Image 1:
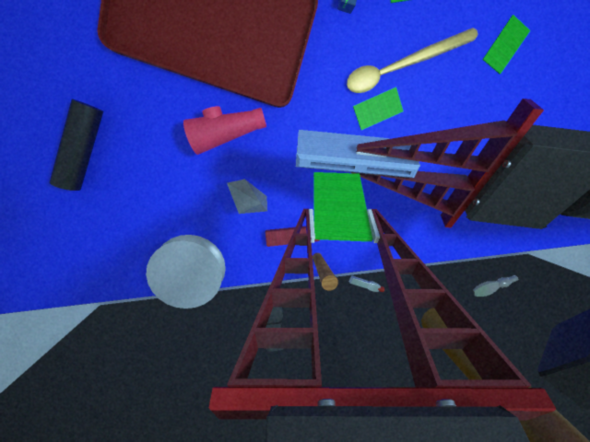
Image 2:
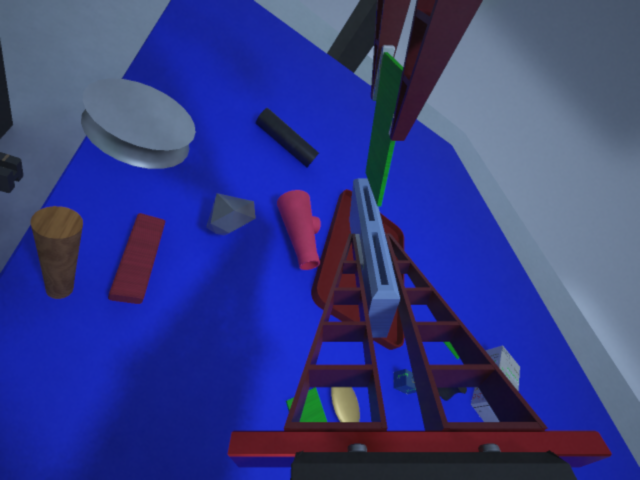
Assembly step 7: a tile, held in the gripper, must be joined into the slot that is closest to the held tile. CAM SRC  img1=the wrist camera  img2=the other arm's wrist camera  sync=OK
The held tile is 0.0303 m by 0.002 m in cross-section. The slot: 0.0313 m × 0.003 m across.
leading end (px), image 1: (336, 173)
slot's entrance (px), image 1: (332, 165)
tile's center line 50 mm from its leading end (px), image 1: (342, 229)
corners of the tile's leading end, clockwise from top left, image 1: (313, 171), (359, 173), (358, 175), (313, 174)
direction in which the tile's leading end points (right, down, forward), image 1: [0.05, -0.72, 0.69]
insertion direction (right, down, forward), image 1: [0.05, -0.73, 0.68]
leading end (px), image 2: (372, 188)
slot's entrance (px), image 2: (368, 201)
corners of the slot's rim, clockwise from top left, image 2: (362, 185), (367, 185), (375, 220), (369, 220)
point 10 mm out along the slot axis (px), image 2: (370, 186)
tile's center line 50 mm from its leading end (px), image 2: (391, 82)
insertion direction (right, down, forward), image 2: [0.00, 0.72, 0.70]
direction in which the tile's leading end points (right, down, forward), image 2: [-0.02, 0.72, 0.70]
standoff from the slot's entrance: 10.0 mm
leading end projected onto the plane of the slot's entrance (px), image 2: (370, 204)
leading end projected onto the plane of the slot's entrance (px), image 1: (335, 165)

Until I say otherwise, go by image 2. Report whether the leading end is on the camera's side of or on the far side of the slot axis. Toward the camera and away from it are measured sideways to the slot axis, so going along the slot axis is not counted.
camera's side

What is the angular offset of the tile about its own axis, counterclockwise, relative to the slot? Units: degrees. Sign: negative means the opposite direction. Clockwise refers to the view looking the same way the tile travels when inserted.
4

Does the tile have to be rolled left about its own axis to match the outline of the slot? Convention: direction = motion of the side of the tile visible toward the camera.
yes

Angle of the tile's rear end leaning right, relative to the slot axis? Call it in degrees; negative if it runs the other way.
1
